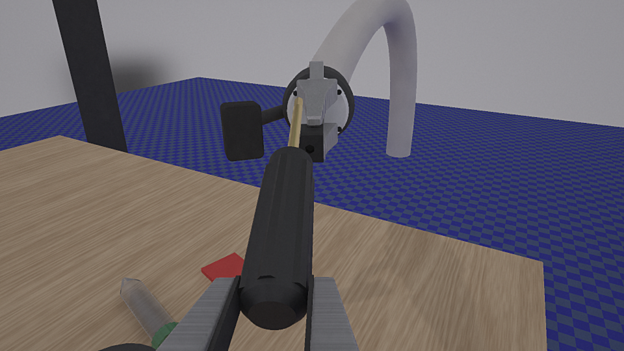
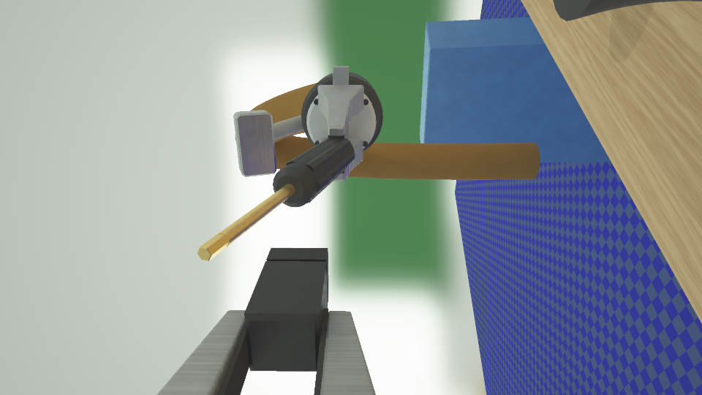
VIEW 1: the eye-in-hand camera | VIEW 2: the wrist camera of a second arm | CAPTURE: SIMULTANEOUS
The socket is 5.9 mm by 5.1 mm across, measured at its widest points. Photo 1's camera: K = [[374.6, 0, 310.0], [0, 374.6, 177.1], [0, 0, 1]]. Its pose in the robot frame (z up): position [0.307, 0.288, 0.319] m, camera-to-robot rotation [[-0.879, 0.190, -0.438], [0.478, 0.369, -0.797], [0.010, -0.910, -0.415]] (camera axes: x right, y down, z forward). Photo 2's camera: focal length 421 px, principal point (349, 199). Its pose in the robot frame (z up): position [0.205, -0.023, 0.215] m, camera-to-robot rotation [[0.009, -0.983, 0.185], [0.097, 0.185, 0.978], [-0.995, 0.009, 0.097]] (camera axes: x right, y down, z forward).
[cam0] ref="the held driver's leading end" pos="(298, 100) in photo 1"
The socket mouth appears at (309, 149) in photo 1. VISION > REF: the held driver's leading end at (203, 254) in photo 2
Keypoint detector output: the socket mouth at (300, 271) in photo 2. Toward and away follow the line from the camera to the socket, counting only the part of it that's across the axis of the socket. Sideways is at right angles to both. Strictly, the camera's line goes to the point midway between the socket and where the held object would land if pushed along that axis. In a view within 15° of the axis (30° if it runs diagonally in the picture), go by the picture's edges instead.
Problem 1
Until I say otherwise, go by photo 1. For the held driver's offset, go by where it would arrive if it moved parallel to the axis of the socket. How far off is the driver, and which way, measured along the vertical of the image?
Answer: 29 mm toward the top

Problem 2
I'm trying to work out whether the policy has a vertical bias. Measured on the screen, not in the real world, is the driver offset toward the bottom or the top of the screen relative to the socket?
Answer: Top

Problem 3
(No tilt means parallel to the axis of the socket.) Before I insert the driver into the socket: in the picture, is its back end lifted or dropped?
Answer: Dropped

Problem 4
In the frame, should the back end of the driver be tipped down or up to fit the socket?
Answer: up

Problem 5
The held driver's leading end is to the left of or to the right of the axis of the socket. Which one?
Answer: left

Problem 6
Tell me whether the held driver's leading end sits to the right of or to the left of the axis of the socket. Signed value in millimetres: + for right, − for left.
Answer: -6

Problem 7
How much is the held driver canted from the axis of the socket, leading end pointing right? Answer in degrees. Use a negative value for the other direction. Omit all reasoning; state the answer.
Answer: -1

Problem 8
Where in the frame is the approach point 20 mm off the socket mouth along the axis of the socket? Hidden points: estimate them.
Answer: (308, 158)

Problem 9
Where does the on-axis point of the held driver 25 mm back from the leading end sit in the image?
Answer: (296, 120)

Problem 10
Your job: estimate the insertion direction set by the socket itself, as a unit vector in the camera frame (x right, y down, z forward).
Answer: [0.04, -0.34, 0.94]

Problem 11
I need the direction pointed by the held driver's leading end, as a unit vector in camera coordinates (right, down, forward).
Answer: [0.03, -0.58, 0.82]

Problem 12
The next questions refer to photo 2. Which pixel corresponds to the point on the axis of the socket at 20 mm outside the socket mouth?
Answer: (307, 242)

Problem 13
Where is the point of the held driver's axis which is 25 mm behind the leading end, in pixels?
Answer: (245, 222)

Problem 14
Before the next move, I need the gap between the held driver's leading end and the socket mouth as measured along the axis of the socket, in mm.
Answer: 1 mm

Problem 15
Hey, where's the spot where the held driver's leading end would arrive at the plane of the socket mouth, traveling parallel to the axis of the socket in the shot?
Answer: (203, 255)

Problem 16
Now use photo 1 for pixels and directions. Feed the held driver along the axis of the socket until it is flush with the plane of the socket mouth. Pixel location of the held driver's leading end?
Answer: (299, 100)

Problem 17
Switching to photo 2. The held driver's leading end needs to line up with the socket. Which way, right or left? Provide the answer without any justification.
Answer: right
